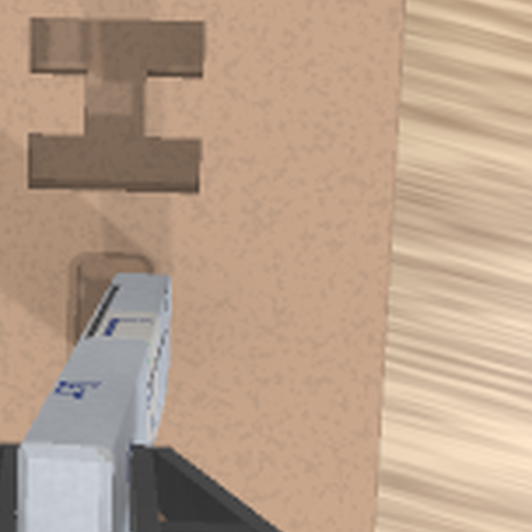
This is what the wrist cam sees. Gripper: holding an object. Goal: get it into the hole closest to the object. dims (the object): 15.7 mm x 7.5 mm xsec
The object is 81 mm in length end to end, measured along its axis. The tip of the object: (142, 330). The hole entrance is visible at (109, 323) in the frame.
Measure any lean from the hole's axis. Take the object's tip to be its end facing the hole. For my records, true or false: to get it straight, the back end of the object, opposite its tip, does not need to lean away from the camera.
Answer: False
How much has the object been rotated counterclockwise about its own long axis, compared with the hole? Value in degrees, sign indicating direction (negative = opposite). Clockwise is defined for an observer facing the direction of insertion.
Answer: 0
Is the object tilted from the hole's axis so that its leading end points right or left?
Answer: Right
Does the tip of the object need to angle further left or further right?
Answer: Further left
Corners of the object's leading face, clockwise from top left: (121, 277), (165, 279), (162, 383), (118, 380)
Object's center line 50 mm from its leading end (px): (103, 434)
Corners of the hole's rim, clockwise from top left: (76, 259), (146, 262), (142, 386), (74, 383)
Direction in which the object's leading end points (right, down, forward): [0.13, -0.08, 0.99]
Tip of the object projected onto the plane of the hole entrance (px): (142, 324)
